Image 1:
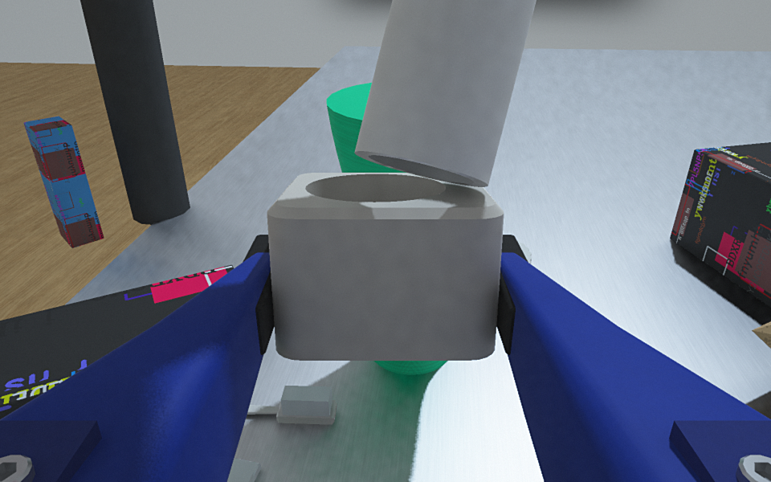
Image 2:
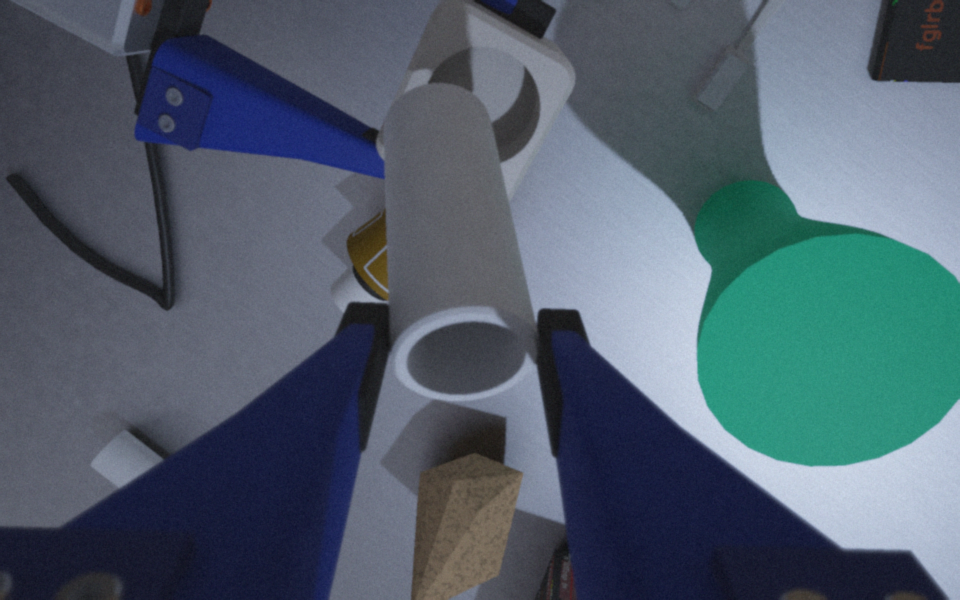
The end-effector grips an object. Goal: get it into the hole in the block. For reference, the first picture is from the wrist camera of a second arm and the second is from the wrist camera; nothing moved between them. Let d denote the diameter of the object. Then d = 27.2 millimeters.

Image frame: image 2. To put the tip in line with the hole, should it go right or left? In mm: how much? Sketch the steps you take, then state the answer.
Tip at [437, 132], hole at [481, 109]
Gap along the axis ≈ 4.9 mm
Pushed straight in, it lands at [438, 127]
Its miss has a component of 43.0 px left
Scale that way ≈ 3.91 px/mm
Offset = 43.0 / 3.91 = 11.0 mm
So: 11.0 mm right
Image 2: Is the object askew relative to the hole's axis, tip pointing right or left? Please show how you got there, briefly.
Tip at [437, 132]
50 mm back along its center line: [455, 273]
If it were straight, that would be at [424, 200]
The difference has a component of 28.2 px right
At about 5.16 px/mm, that's 28.2 / 5.16 = 5.5 mm
Its back end leans asin(5.5 / 50) = 6° that way, so its tip points left
So: left
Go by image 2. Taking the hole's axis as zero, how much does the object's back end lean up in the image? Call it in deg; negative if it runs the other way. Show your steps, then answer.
Tip at [437, 132]
50 mm back along its center line: [455, 273]
If it were straight, that would be at [424, 200]
The difference has a component of 79.0 px down in the image
At about 4.77 px/mm, that's 79.0 / 4.77 = 16.6 mm
Its back end leans asin(16.6 / 50) = 19° that way, so its tip points up in the image
So: -19
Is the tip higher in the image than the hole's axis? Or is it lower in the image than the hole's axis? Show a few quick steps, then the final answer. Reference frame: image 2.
Tip at [437, 132], hole at [481, 109]
Gap along the axis ≈ 4.9 mm
Pushed straight in, it lands at [438, 127]
Its miss has a component of 18.2 px down in the image
Scale that way ≈ 3.94 px/mm
Offset = 18.2 / 3.94 = 4.6 mm
So: lower
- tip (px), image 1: [420, 169]
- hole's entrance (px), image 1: [375, 186]
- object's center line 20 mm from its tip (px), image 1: [446, 71]
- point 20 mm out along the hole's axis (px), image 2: [482, 128]
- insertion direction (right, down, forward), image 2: [0.00, -0.47, 0.88]
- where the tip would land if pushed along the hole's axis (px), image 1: [420, 193]
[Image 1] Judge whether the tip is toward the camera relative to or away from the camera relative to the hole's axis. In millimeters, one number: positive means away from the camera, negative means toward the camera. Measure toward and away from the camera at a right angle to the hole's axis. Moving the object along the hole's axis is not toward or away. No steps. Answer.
-7.5
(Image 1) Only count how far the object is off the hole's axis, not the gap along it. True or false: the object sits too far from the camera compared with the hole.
False
